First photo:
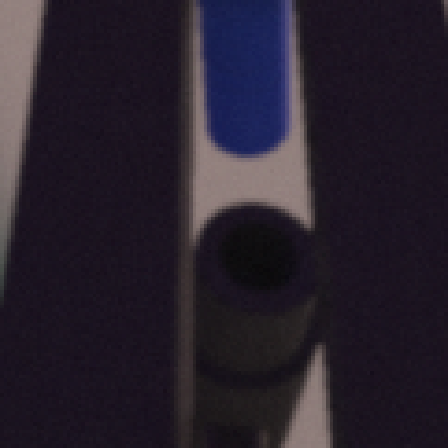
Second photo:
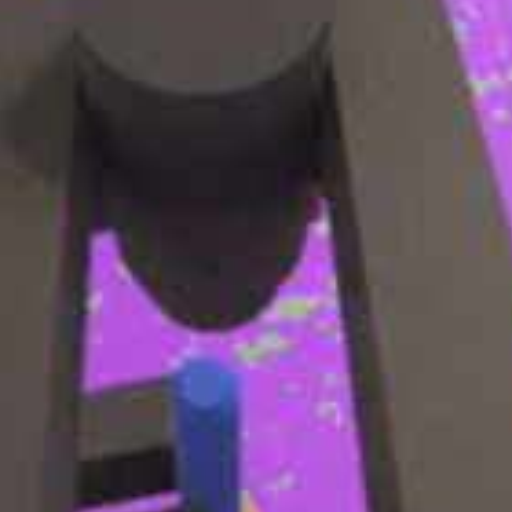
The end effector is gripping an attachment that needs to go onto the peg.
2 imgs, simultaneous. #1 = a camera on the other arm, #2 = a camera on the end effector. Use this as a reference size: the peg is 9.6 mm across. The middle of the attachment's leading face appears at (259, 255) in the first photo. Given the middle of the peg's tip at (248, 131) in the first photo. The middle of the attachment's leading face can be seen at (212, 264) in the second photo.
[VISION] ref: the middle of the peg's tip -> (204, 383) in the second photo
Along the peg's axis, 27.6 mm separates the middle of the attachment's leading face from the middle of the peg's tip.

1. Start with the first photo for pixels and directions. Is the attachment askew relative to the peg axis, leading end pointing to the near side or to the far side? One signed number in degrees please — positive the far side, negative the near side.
1
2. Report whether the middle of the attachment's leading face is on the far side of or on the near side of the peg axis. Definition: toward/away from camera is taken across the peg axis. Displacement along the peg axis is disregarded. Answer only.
far side
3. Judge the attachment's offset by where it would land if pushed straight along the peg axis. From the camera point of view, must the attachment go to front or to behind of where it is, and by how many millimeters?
To front, 1.8 mm
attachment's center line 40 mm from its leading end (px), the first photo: (214, 416)
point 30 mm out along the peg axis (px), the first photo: (254, 278)
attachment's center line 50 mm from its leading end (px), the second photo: (204, 48)
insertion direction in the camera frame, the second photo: [0.02, 0.71, 0.71]
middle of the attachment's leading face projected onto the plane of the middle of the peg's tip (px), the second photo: (216, 376)
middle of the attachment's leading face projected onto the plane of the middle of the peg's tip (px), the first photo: (254, 119)
